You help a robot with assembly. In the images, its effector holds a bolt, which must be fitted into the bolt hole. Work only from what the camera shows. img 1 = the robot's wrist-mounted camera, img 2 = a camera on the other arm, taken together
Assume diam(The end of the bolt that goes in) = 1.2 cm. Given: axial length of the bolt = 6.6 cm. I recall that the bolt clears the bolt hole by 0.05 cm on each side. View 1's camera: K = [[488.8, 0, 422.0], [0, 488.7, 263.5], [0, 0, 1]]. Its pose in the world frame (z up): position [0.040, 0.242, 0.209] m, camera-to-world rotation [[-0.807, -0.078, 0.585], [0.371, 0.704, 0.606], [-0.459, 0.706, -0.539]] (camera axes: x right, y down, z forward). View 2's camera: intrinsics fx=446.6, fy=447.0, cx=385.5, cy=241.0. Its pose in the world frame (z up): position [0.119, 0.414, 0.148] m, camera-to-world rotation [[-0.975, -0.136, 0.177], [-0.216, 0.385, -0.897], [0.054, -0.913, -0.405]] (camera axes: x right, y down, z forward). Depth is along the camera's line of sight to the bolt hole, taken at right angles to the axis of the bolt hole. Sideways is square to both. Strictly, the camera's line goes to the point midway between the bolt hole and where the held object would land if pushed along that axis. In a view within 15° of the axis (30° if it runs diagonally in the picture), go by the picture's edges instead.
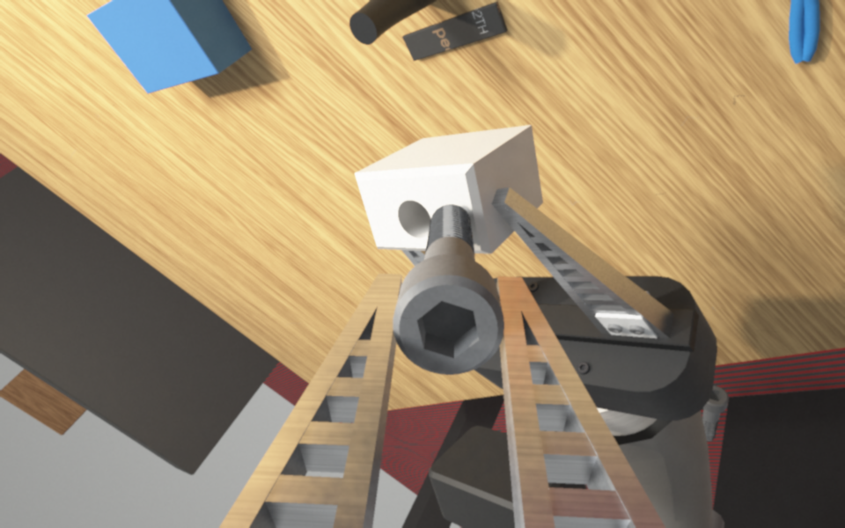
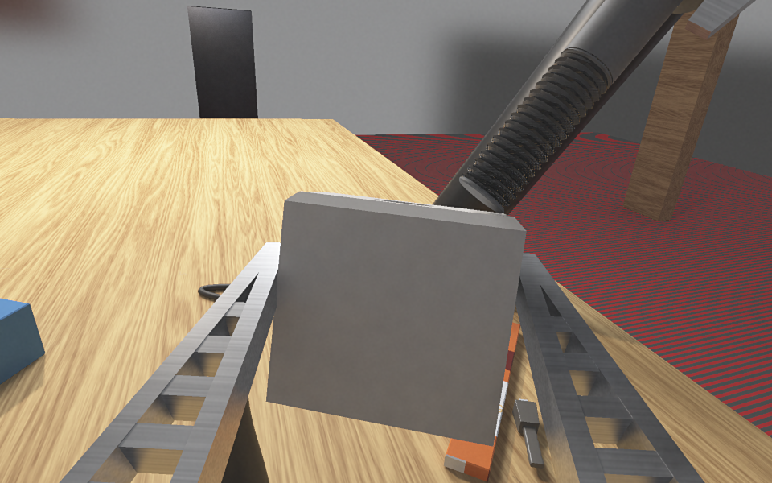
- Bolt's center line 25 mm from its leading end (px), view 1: (449, 250)

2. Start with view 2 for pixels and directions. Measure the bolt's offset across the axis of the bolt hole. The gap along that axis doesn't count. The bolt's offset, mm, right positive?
15 mm

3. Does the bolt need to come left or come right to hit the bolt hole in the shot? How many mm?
Left, 15 mm
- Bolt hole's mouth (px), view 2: (403, 202)
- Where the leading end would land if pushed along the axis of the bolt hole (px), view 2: (477, 211)
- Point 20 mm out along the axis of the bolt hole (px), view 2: (415, 106)
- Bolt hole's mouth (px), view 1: (414, 219)

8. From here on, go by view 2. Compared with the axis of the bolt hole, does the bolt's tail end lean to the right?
Yes

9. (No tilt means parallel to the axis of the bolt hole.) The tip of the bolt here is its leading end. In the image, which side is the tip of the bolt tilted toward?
Left
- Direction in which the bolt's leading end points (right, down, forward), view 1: [0.06, -0.34, 0.94]
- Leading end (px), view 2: (479, 196)
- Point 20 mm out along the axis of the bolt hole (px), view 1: (375, 247)
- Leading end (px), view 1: (450, 223)
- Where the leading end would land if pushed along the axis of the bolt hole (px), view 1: (455, 219)
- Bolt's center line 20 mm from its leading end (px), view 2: (544, 119)

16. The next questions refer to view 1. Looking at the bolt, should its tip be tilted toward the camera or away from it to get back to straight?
toward
